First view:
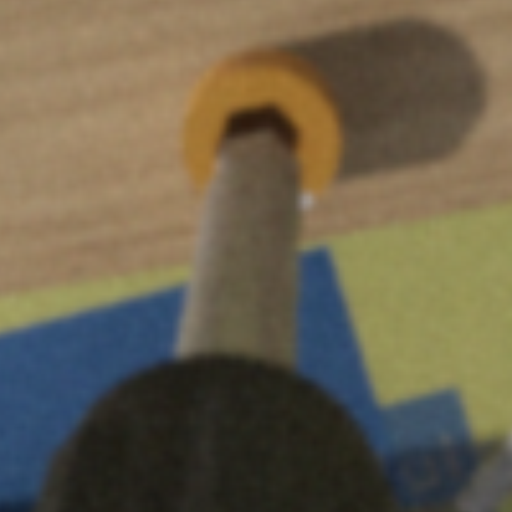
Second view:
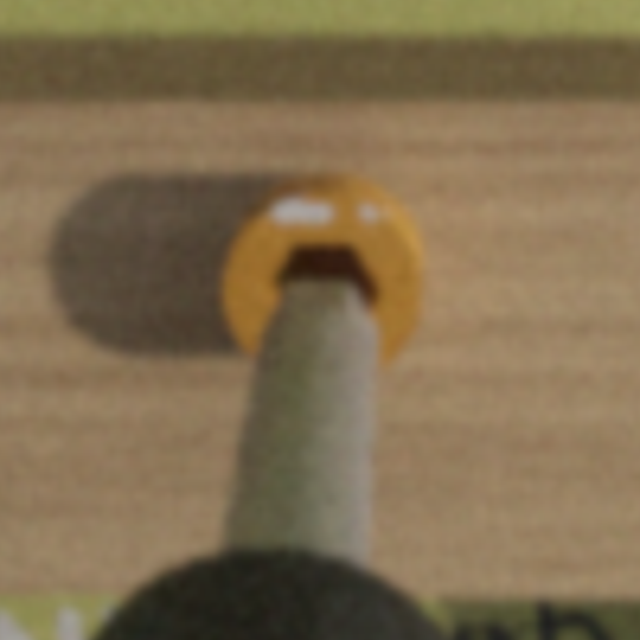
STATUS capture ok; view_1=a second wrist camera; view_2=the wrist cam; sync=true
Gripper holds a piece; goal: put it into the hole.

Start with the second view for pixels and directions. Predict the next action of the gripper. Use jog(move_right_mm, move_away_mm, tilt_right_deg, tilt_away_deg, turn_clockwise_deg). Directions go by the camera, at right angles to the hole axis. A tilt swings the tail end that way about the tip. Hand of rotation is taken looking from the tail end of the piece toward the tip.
jog(0.0, -0.1, 0, 0, 0)
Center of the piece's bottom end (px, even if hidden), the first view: (257, 171)
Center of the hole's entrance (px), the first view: (260, 144)
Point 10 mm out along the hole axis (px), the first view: (257, 173)
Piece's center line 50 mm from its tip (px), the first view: (235, 364)
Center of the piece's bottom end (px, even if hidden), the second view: (319, 326)
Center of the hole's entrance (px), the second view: (323, 292)
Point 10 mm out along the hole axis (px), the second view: (319, 327)
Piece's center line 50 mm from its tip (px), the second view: (292, 564)
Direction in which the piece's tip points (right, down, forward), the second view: [0.00, -0.22, 0.98]
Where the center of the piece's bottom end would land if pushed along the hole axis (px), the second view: (323, 293)
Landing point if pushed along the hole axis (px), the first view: (260, 143)
